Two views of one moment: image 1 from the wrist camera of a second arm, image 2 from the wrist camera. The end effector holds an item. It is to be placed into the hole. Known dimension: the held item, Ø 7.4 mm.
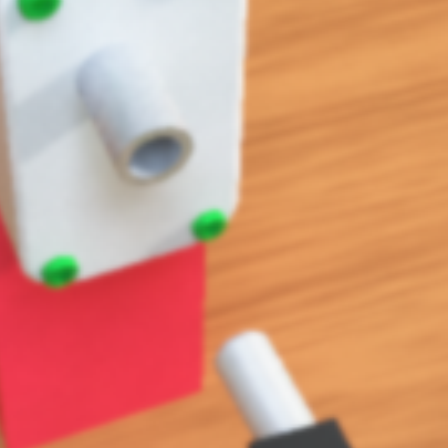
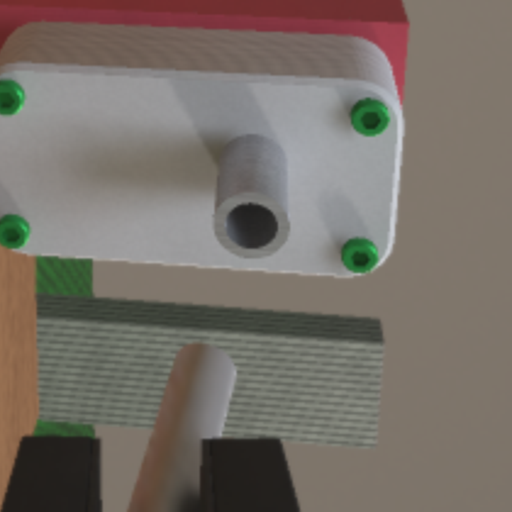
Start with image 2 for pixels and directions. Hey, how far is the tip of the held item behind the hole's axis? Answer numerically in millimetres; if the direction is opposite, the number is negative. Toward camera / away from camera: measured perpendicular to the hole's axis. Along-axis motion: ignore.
0.0
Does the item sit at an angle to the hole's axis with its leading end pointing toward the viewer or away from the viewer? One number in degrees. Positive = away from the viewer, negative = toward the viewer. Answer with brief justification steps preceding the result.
If it were straight, the item would be seen about 40° from end-on
It's seen about 47° from end-on
Its rear end leans 47 - 40 = 7° away from the viewer, so its leading end points toward the viewer
=> -7
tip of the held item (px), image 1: (236, 345)
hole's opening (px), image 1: (155, 156)
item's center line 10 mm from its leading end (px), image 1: (275, 413)
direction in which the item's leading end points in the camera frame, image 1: [-0.46, -0.71, 0.53]
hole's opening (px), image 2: (251, 226)
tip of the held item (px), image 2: (206, 361)
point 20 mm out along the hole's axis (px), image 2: (248, 316)
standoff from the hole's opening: 28.8 mm
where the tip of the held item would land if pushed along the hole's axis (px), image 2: (218, 223)
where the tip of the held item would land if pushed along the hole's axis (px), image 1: (154, 180)
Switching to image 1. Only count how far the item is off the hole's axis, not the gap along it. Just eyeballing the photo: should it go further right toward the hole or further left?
It should go further right.
